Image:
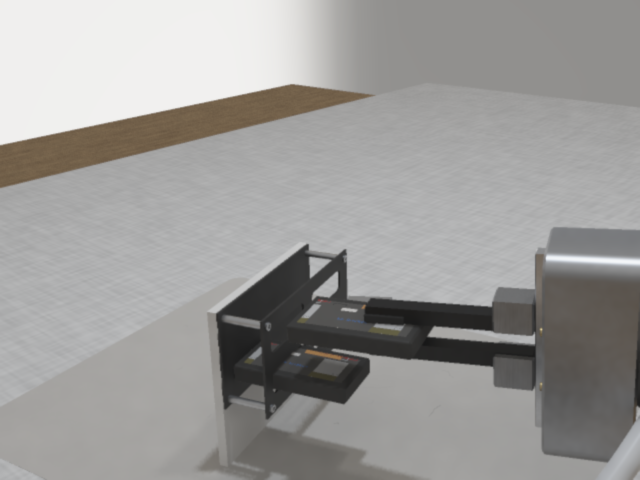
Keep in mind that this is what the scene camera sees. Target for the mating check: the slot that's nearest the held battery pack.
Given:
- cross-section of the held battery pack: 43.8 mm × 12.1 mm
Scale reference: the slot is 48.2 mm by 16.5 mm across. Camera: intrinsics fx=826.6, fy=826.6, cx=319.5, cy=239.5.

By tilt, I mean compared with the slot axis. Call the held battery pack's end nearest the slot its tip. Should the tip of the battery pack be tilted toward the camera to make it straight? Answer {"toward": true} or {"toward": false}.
{"toward": true}

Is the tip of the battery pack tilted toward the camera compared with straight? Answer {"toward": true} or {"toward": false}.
{"toward": false}

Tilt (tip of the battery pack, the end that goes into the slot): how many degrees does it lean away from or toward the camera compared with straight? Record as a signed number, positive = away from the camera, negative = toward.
2°

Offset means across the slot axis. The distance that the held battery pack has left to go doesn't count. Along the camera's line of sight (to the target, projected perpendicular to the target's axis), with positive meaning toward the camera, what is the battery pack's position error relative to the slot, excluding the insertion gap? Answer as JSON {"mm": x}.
{"mm": 16.3}

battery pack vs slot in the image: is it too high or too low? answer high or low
high

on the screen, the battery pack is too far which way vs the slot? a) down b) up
b

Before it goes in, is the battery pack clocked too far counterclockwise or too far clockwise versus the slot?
counterclockwise

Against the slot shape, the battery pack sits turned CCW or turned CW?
CCW

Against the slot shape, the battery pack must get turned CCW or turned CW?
CW

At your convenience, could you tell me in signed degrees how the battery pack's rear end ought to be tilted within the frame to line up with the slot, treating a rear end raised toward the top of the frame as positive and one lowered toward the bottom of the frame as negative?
-2°

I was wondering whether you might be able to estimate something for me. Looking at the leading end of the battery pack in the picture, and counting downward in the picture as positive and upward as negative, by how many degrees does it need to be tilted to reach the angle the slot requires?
-2°

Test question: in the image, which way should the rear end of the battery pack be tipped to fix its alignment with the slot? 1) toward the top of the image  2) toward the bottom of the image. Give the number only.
2
